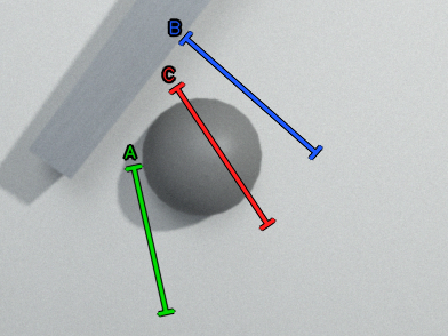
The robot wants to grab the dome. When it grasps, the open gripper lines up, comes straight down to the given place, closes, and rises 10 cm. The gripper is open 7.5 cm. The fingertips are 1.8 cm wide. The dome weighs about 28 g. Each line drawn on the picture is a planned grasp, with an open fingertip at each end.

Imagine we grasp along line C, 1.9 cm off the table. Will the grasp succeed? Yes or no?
No
